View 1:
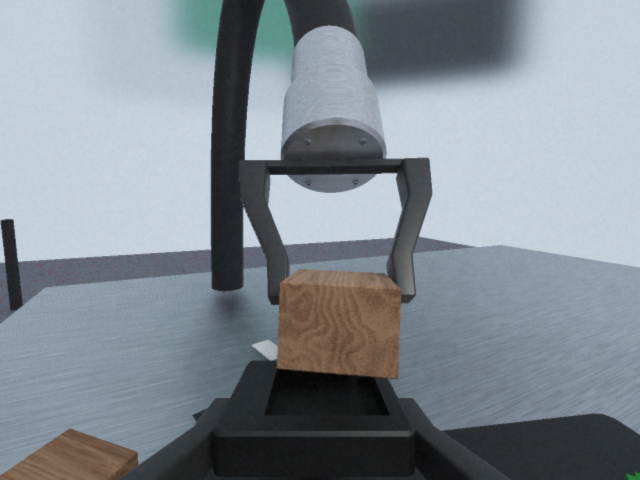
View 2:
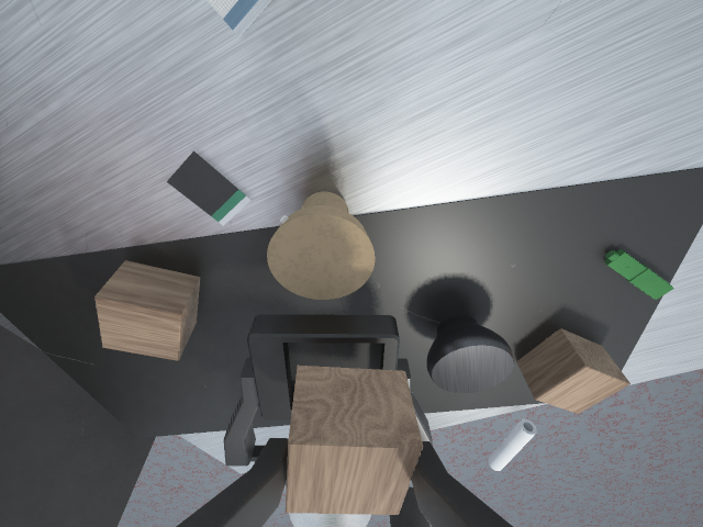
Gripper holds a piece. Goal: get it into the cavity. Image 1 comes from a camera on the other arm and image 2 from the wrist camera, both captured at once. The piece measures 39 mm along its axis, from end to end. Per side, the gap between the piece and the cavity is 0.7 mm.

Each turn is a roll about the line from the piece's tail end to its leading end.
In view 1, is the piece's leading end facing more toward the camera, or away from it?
Away

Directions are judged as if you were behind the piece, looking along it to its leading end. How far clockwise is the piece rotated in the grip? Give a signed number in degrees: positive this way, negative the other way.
+6

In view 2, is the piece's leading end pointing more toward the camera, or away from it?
Away
